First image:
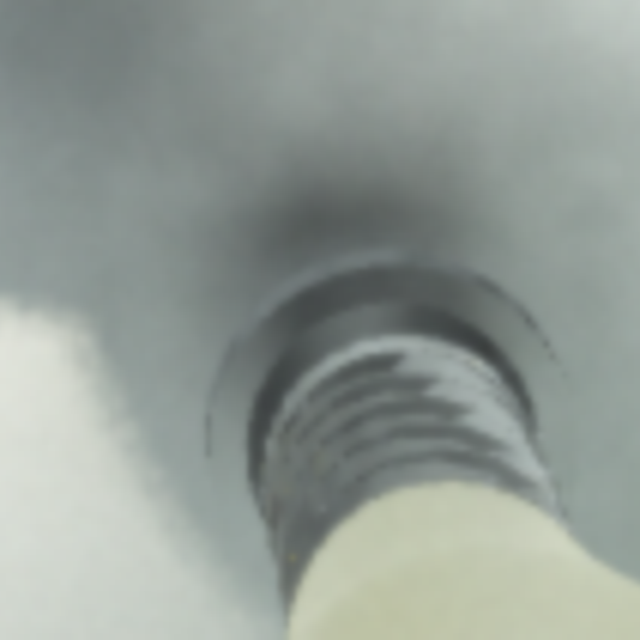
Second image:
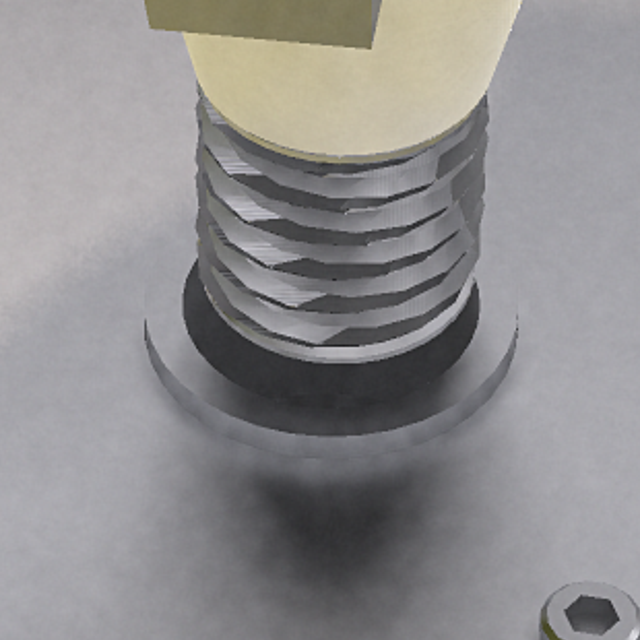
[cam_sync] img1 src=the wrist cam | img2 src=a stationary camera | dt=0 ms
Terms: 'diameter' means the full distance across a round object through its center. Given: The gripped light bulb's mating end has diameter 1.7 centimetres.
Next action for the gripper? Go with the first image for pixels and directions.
It's lined up and straight, so slide it straight in.
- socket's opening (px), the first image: (393, 450)
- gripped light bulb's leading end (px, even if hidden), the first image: (399, 467)
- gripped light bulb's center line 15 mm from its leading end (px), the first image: (442, 620)
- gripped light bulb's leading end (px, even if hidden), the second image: (337, 271)
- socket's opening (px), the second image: (330, 301)
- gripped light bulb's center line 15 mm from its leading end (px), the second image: (343, 80)
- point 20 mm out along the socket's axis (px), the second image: (335, 45)
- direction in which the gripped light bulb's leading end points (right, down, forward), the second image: [0.01, 0.66, 0.75]
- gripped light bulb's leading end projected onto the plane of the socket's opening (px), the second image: (337, 302)
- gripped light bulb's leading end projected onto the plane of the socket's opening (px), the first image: (393, 443)
